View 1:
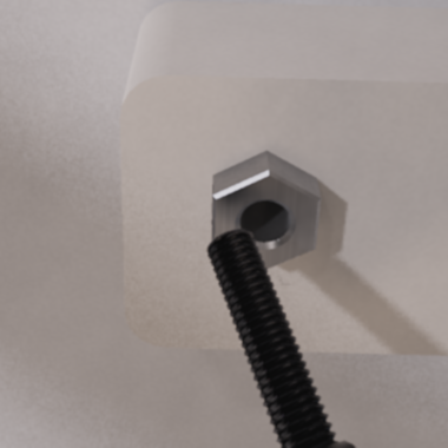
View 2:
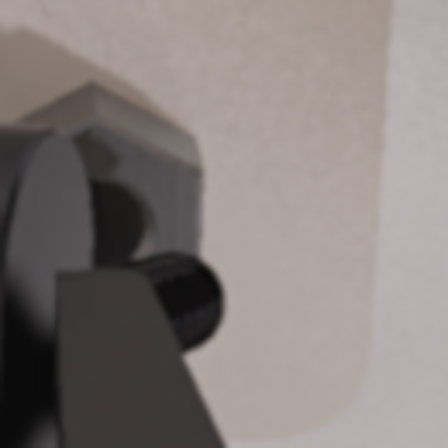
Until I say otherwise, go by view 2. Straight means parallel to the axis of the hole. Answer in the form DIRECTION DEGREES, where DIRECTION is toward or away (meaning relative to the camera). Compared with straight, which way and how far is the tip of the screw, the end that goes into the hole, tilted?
away 28
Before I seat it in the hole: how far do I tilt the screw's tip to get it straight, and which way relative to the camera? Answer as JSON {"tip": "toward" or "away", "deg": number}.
{"tip": "toward", "deg": 28}
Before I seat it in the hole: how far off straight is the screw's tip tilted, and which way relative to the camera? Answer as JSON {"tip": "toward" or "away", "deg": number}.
{"tip": "away", "deg": 28}
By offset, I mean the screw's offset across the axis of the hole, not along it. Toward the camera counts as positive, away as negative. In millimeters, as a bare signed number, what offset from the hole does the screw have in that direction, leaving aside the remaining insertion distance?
-2.3
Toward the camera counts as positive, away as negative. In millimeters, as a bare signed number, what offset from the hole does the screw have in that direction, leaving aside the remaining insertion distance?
-2.3
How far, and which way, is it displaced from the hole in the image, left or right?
4.3 mm right
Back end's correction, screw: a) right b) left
a
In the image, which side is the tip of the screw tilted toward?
Right
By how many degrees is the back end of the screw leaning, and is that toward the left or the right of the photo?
15°, toward the left.
